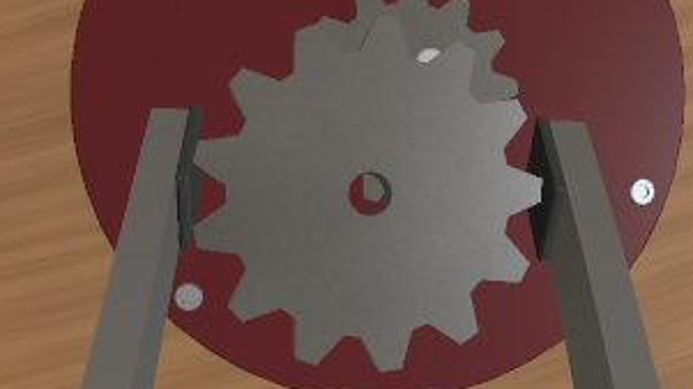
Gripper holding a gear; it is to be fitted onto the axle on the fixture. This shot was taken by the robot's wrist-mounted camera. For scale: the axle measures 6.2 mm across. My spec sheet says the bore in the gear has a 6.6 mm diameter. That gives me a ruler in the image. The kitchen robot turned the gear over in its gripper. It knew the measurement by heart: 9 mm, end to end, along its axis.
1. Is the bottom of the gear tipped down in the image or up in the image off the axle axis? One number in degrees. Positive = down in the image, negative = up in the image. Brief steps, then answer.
Bottom at [363, 194]
10 mm back along its center line: [371, 193]
If it were straight, that would be at [367, 193]
The difference has a component of 0.4 px down in the image
At about 6.71 px/mm, that's 0.4 / 6.71 = 0.1 mm
Its tail end leans asin(0.1 / 10) = 1° that way, so its bottom points up in the image
=> -1
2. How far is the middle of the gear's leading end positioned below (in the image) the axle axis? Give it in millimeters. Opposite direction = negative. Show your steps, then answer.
Bottom at [363, 194], axle at [430, 63]
Gap along the axis ≈ 33.9 mm
Pushed straight on, it lands at [353, 197]
Its miss has a component of 132.3 px down in the image
Scale that way ≈ 5.21 px/mm
Offset = 132.3 / 5.21 = 25.4 mm
=> 25.4
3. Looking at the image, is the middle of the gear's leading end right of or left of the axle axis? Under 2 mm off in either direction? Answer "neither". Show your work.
Bottom at [363, 194], axle at [430, 63]
Gap along the axis ≈ 33.9 mm
Pushed straight on, it lands at [353, 197]
Its miss has a component of 79.6 px left
Scale that way ≈ 5.18 px/mm
Offset = 79.6 / 5.18 = 15.4 mm
=> Left
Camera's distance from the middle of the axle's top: 20.4 cm
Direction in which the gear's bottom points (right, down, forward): [0.06, 0.17, 0.98]
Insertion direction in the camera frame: [0.12, 0.18, 0.98]
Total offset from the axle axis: 29.7 mm
